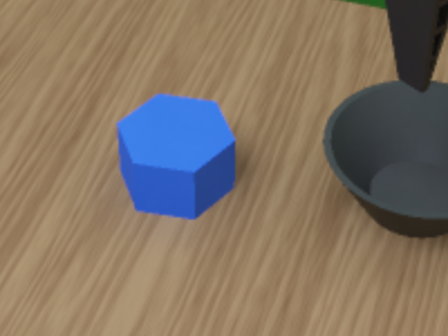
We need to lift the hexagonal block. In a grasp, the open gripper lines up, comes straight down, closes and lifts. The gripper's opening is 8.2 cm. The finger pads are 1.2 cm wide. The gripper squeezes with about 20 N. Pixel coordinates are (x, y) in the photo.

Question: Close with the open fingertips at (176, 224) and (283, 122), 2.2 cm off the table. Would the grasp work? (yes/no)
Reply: no
